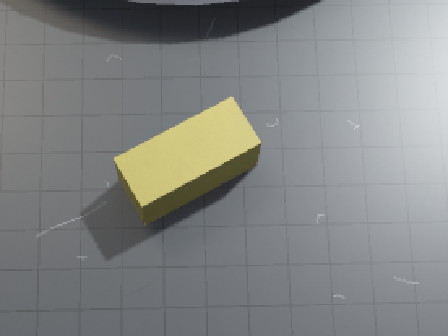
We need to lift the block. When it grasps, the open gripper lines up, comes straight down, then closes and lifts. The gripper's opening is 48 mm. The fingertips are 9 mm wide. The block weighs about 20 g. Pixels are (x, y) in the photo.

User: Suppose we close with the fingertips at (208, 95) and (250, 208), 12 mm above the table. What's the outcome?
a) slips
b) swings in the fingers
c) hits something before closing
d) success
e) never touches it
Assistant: d
